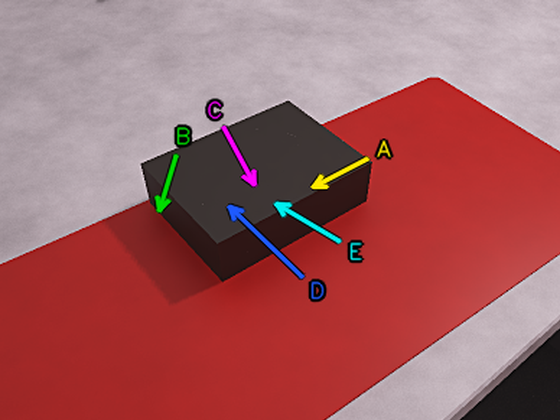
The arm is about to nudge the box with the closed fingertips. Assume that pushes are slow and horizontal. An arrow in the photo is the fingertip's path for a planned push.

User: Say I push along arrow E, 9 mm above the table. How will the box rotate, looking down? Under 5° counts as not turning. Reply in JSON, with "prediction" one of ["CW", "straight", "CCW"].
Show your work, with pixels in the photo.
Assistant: The push goes from [339, 241] to [276, 204].
In the photo, it goes mostly left.
The center of mass is at [258, 183]. Projected to the push's height, it's at [258, 193].
The push's line passes through the center of mass.
Pushing left, through the center of mass, slides it with almost no turn.
Answer: {"prediction": "straight"}
